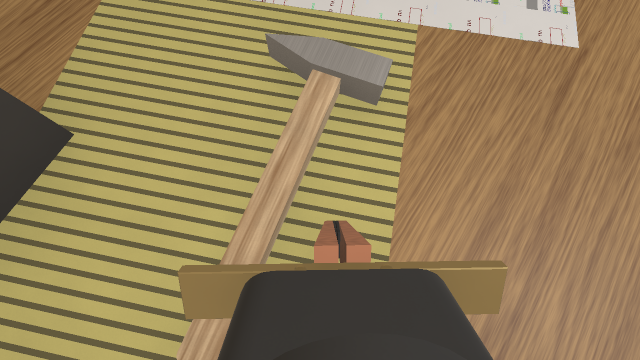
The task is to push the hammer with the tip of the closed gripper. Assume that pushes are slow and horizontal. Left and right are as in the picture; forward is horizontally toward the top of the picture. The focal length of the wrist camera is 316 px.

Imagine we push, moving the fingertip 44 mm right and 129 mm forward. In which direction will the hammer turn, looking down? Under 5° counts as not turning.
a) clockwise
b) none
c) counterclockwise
c

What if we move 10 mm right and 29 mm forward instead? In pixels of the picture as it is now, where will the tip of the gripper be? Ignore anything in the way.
[351, 184]

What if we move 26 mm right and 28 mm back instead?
[384, 283]

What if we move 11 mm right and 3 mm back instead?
[355, 237]
